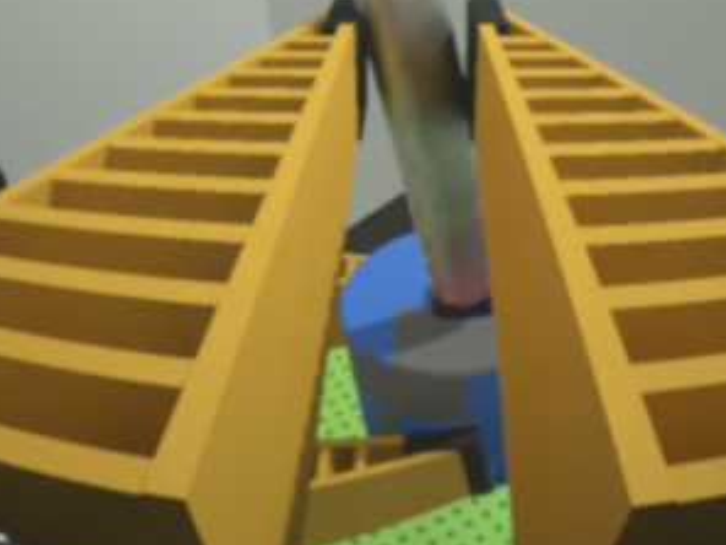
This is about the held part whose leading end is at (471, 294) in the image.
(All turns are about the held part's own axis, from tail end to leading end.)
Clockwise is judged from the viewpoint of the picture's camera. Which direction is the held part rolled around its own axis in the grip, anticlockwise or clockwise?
anticlockwise
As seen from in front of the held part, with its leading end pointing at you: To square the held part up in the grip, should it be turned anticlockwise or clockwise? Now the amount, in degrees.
27 deg anticlockwise
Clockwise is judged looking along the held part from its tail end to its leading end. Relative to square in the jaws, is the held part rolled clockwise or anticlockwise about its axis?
anticlockwise
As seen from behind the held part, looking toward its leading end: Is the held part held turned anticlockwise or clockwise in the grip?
anticlockwise
